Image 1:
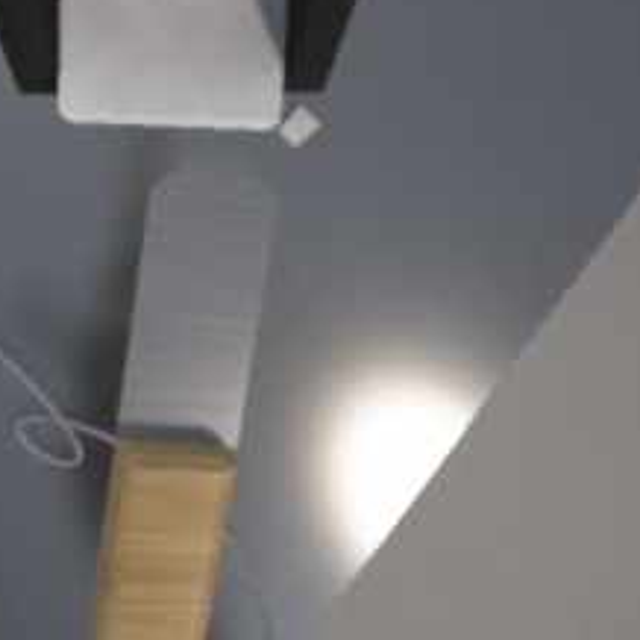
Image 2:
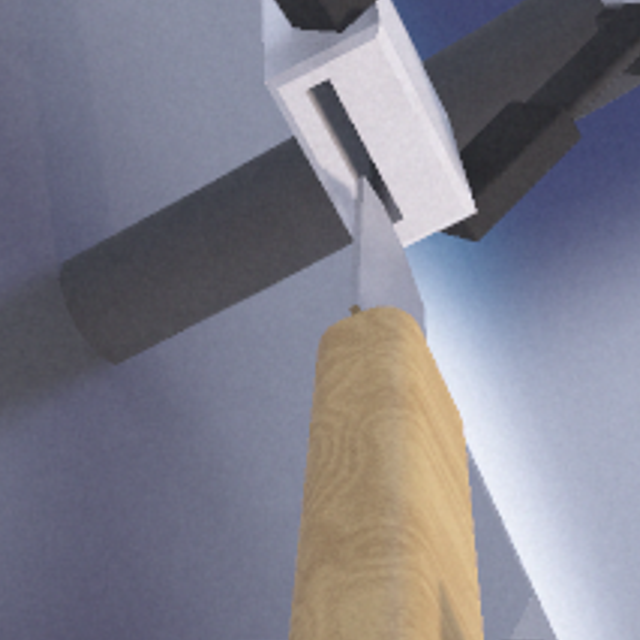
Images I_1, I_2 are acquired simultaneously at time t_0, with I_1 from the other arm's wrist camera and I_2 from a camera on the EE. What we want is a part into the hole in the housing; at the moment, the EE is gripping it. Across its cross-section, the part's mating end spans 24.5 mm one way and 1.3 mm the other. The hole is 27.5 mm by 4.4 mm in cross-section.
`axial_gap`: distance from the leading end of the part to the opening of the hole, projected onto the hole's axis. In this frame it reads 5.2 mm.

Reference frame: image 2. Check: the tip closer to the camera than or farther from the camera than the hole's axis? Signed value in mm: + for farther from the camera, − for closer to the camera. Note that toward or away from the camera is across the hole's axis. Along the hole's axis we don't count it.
11.1
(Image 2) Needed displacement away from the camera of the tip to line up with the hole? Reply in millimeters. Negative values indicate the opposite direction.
-11.1
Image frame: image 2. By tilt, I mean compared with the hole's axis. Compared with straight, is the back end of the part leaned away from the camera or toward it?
Toward the camera
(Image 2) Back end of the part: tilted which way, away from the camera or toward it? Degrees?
Toward the camera, 5.0°
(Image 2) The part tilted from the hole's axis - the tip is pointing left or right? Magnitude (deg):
right, 3.7 deg
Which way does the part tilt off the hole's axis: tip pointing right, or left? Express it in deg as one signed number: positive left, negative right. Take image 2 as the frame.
-3.7
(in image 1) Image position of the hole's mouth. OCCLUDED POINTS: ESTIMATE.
(160, 122)
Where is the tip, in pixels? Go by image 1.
(222, 153)
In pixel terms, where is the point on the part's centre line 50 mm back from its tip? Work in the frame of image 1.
(182, 404)
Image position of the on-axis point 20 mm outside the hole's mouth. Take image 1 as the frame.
(156, 230)
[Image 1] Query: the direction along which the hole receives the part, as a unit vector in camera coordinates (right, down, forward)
[0.05, -0.99, -0.13]
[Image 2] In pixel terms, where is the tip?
(391, 227)
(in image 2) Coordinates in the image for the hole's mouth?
(355, 156)
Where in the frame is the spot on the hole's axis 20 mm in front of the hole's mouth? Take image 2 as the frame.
(363, 207)
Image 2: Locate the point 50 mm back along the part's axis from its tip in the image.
(391, 358)
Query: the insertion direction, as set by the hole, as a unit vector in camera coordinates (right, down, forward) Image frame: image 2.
[-0.08, -0.55, 0.83]
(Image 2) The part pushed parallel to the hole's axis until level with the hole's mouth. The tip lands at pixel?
(389, 213)
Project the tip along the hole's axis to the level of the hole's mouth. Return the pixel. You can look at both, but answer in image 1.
(223, 125)
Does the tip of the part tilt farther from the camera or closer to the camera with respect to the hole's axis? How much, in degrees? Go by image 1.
closer, 1.4 deg
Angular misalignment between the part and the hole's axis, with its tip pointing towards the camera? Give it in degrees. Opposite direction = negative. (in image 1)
1.4
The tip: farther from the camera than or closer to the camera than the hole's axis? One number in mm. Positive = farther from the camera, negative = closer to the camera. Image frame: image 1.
1.1
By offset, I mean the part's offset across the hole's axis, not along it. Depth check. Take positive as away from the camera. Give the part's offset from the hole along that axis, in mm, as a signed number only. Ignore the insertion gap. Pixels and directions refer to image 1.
+1.1
